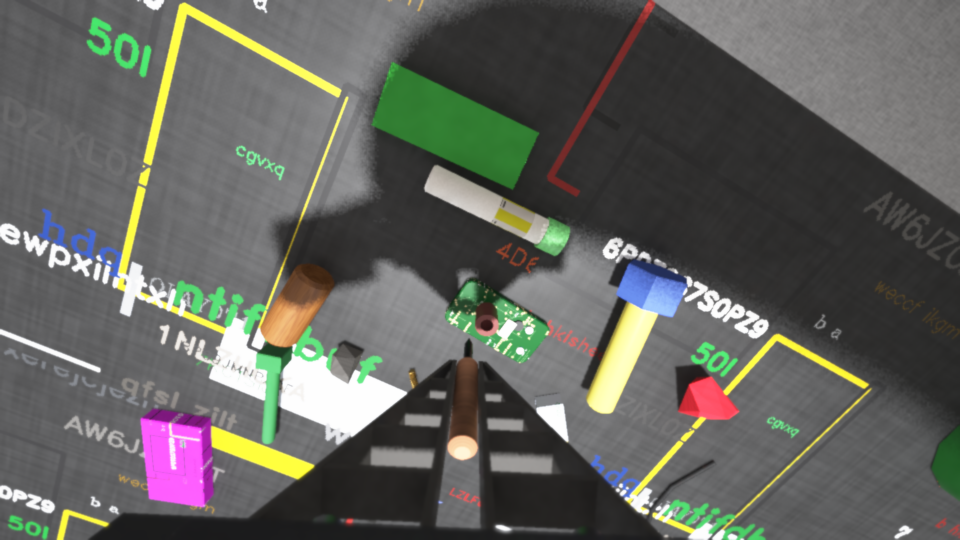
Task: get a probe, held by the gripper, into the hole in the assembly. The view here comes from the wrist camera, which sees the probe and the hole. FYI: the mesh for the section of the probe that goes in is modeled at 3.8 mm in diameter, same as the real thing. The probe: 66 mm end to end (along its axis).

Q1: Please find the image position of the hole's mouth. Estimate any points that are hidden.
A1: [486, 325]
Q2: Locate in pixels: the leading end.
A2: [469, 338]
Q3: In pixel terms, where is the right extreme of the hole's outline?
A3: [493, 325]
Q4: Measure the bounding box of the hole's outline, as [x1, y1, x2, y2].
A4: [480, 319, 493, 331]
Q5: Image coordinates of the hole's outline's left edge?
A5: [480, 325]
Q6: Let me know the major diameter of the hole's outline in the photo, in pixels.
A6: 13 px
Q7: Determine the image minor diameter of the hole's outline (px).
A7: 12 px
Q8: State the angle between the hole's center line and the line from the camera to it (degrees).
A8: 28 degrees
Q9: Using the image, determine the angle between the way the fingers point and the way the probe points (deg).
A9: 15 degrees
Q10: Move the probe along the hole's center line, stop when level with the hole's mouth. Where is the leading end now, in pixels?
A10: [470, 323]
